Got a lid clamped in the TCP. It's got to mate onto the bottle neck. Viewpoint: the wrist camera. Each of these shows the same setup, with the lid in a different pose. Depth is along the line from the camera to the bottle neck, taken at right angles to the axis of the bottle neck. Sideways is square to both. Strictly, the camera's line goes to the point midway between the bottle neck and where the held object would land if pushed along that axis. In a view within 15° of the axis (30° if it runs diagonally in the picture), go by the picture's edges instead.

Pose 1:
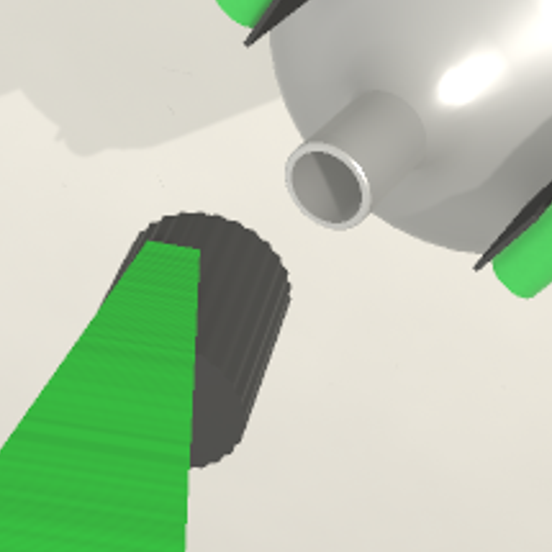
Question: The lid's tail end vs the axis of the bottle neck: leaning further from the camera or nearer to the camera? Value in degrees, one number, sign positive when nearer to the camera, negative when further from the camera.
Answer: 7
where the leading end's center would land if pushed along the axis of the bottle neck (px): (315, 182)
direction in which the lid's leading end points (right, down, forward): [0.15, -0.59, 0.79]
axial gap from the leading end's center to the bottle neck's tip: 23.2 mm

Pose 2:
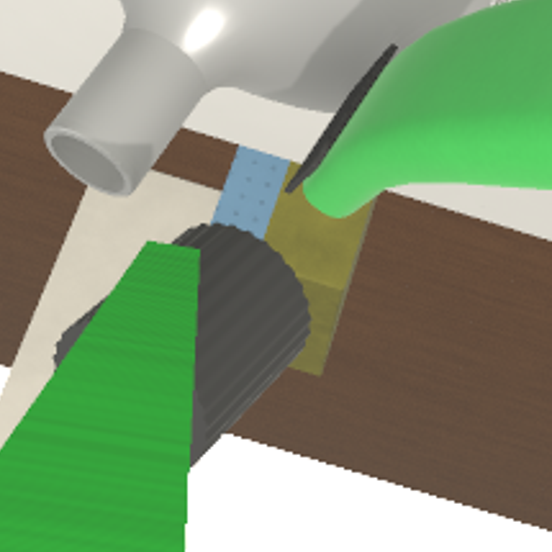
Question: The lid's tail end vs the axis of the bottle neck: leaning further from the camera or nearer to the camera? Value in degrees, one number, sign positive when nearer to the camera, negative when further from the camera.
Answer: 22
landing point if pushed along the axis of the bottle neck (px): (268, 249)
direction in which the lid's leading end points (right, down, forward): [0.44, -0.47, 0.77]
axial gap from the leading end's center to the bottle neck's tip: 6.5 mm

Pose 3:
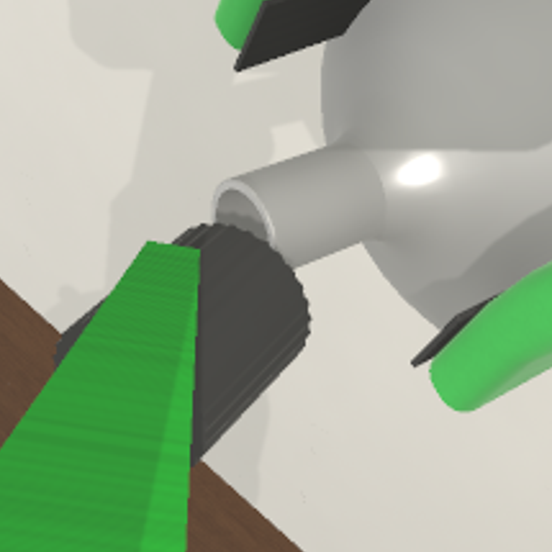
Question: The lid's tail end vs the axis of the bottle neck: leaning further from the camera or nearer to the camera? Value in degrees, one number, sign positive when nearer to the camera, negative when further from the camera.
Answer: 15
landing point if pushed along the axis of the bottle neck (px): (263, 285)
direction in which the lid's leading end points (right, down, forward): [0.44, -0.47, 0.77]
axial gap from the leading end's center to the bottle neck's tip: 3.4 mm

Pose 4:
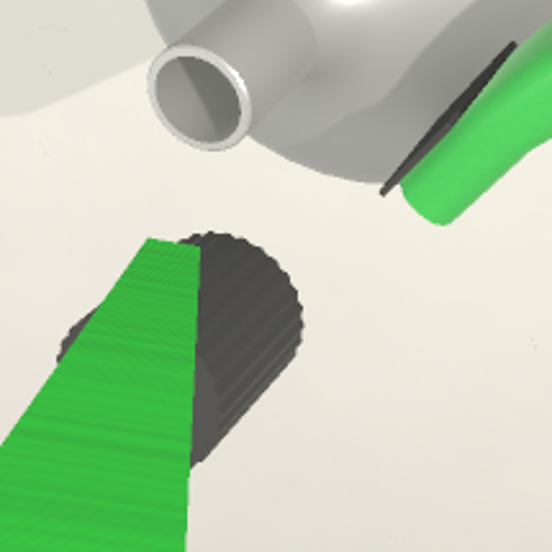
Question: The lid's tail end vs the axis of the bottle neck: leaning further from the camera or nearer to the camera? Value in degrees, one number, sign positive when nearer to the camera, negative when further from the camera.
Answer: 8
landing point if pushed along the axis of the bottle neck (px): (234, 300)
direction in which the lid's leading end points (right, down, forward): [0.32, -0.37, 0.87]
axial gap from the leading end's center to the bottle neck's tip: 1.6 mm

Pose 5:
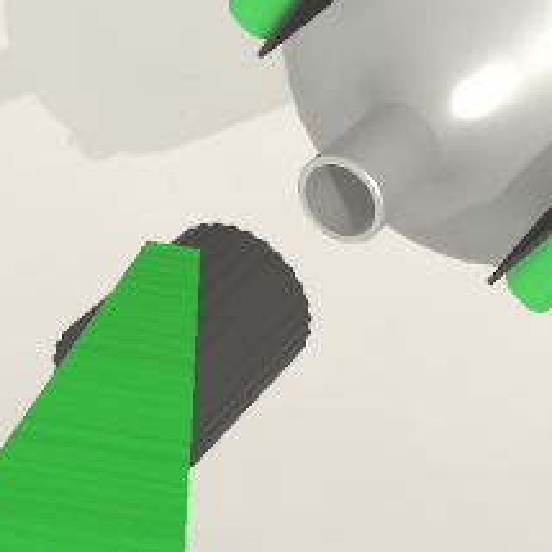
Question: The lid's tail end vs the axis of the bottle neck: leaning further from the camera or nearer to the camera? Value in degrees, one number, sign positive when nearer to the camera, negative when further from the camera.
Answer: 0
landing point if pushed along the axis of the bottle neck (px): (339, 201)
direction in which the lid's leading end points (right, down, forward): [0.44, -0.47, 0.77]
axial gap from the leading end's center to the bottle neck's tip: 22.3 mm

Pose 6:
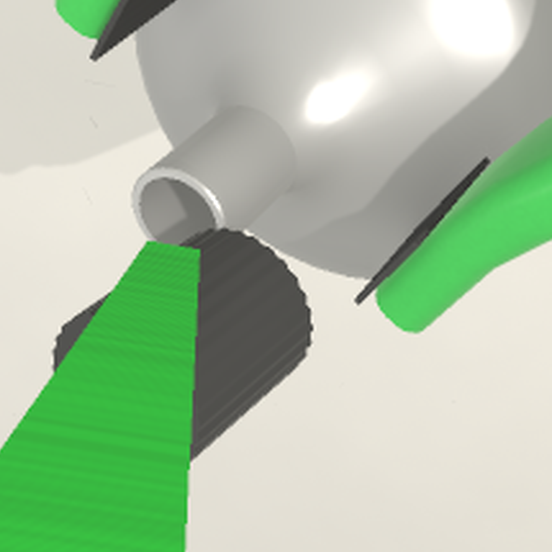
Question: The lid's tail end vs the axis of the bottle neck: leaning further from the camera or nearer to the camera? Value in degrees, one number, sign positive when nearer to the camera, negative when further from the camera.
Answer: 0
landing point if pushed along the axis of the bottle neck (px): (247, 298)
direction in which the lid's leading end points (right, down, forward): [0.48, -0.41, 0.78]
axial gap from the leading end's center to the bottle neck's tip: 1.1 mm

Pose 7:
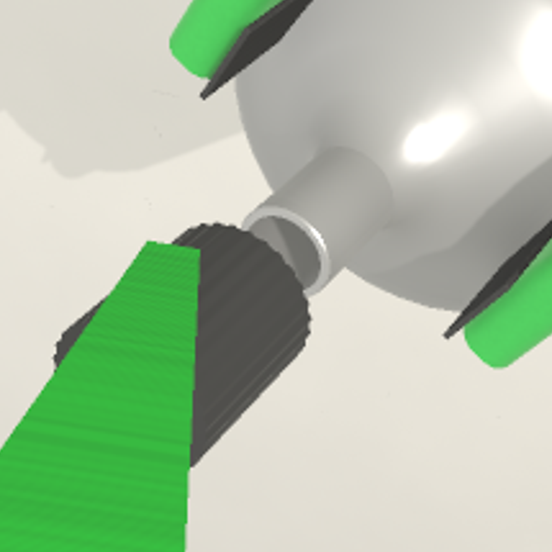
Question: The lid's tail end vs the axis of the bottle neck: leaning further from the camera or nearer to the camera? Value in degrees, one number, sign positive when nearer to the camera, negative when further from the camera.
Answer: 0
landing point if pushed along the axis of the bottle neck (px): (283, 254)
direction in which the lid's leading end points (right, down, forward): [0.44, -0.47, 0.77]
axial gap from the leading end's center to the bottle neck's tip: 9.3 mm

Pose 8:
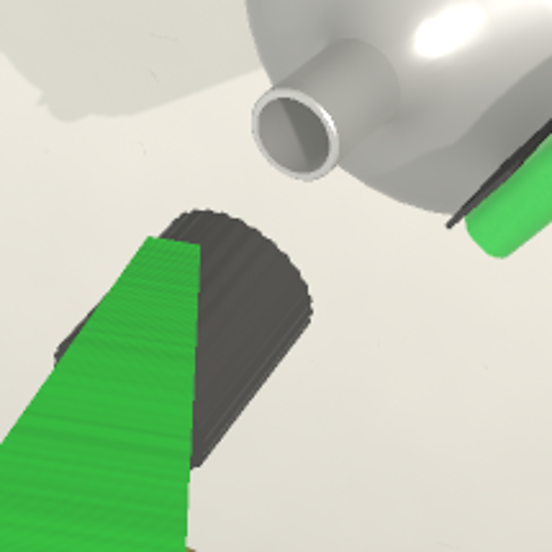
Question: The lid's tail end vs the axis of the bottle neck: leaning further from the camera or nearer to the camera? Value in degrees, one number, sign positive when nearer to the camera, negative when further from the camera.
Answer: -11
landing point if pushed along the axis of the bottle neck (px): (332, 190)
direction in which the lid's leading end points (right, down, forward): [0.47, -0.64, 0.61]
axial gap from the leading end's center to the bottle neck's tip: 20.0 mm
